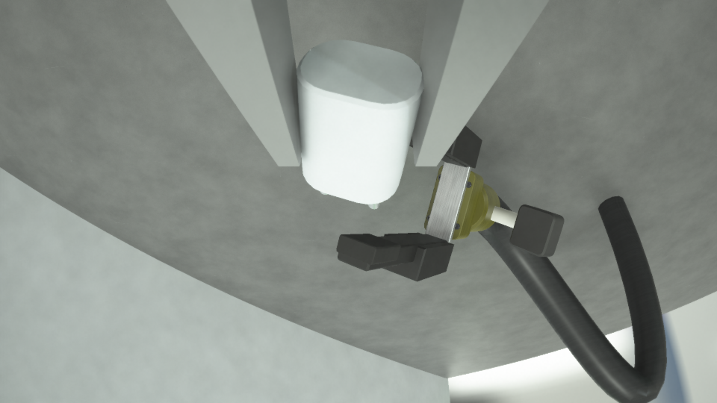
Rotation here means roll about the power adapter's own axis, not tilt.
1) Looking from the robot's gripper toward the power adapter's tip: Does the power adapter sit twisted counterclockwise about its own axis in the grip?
no
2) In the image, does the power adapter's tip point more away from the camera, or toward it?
away
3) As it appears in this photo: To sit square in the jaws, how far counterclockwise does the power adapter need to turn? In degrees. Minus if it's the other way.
17
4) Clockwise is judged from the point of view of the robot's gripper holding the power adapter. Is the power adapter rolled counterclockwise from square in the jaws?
no
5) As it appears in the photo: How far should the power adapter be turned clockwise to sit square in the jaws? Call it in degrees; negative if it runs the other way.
-17
